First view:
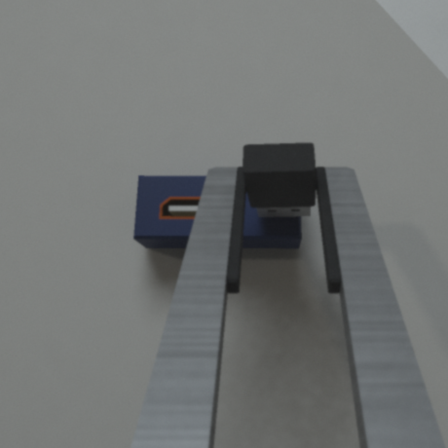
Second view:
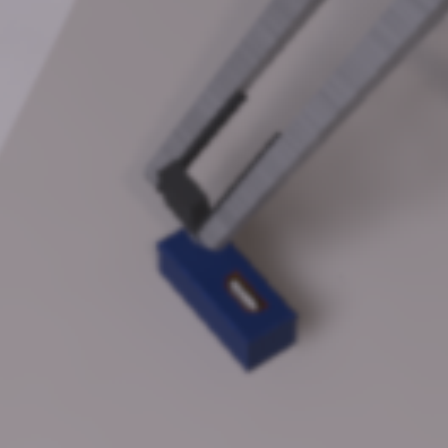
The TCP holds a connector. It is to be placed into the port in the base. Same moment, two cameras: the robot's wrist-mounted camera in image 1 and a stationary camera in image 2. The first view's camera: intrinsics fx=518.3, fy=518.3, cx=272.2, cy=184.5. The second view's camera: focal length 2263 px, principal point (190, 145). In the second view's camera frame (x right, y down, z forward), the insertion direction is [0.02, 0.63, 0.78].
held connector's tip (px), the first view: (284, 209)
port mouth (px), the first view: (188, 207)
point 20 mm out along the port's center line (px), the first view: (175, 187)
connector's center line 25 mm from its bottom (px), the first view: (279, 164)
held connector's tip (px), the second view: (194, 229)
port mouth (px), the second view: (244, 293)
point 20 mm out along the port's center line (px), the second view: (243, 253)
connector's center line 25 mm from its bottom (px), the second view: (183, 189)
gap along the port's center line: 2.0 mm
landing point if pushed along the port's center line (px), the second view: (194, 233)
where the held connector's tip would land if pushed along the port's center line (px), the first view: (284, 211)
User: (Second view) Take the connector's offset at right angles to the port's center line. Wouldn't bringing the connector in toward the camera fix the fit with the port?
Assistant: Yes
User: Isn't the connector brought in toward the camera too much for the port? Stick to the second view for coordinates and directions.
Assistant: No
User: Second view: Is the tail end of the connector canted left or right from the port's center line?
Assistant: left
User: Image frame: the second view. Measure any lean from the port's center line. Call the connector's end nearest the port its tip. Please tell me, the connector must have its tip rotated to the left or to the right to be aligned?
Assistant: To the left.
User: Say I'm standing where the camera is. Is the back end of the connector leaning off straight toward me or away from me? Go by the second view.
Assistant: Toward
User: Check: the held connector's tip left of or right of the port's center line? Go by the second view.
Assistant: left
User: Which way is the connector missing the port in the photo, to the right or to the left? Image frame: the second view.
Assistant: It's missing it to the left.
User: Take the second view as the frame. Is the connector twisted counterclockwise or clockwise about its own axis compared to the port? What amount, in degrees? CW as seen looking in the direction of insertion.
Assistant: counterclockwise, 0.1°
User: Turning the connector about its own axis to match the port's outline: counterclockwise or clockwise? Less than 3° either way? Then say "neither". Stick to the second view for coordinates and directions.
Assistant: neither
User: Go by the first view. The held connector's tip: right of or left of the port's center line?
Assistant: right
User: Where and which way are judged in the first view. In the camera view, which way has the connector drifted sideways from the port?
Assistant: To the right
